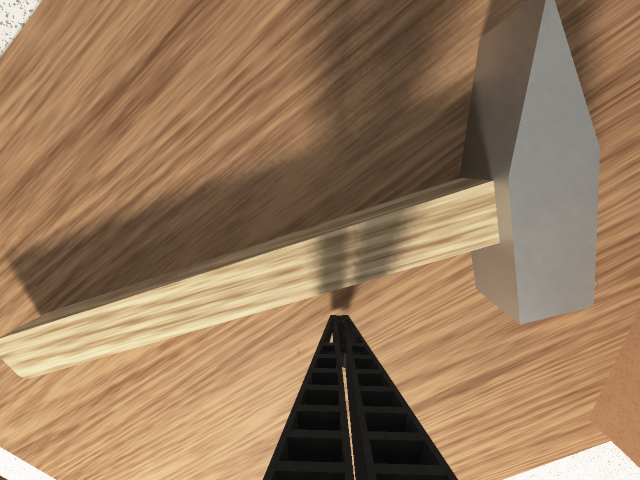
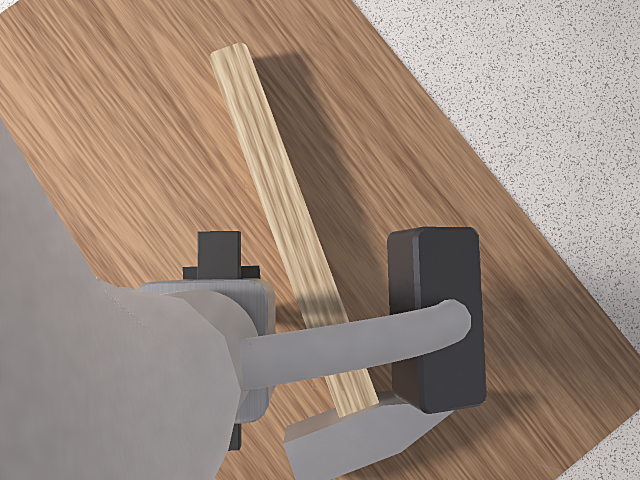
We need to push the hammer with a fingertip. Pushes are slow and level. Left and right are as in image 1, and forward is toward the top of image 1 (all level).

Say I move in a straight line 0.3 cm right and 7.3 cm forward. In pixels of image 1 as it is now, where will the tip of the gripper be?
[349, 188]

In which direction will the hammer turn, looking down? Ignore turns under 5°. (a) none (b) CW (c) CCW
b
